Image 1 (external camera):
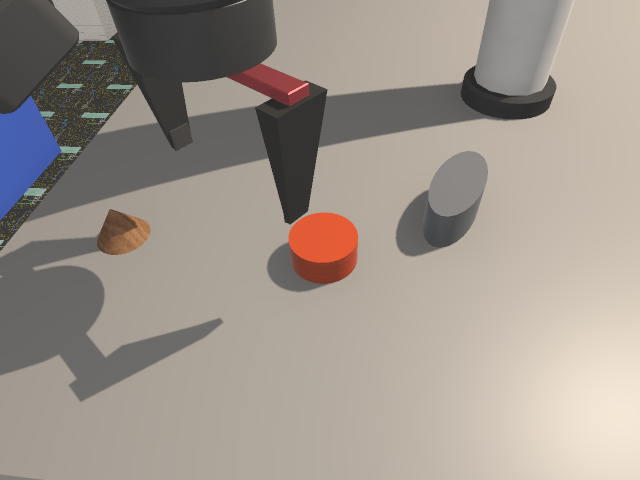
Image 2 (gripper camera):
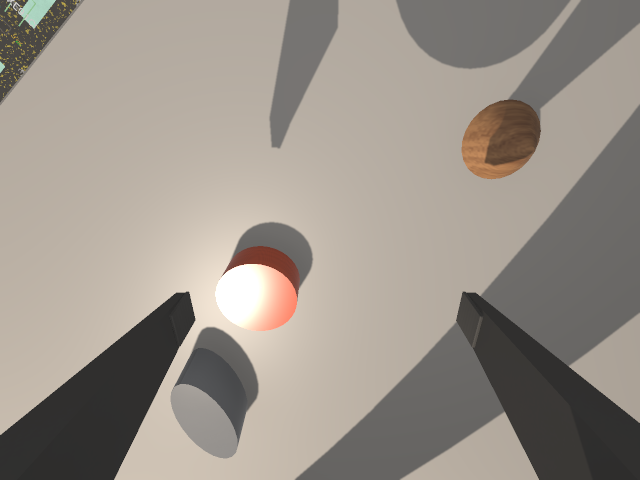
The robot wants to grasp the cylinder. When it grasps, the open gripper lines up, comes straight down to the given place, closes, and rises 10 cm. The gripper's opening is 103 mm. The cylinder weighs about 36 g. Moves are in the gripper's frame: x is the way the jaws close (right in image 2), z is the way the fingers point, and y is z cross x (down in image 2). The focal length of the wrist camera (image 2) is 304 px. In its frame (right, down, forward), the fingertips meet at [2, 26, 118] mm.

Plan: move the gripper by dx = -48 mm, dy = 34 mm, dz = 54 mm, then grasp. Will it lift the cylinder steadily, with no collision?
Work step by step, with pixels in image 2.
Open fingertips: [159, 296] and [331, 296]
Their height above the table: 19 mm
Way in: clear.
The fingers overlap it by 3 mm from their tips.
Width at the pads: 47 mm
Once gripped, the pads press on it head-on.
Weight: about 36 g
Center of mass: [260, 288], 0 mm horizontally from the middle of where it's gripped
The pads can hold that.
Answer: Yes.

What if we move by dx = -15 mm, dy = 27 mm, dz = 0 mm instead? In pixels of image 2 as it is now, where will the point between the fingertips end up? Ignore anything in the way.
[290, 356]

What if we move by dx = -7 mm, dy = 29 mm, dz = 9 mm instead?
[310, 344]

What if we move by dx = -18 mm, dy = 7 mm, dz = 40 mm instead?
[290, 268]

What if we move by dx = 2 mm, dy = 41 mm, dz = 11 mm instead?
[328, 362]
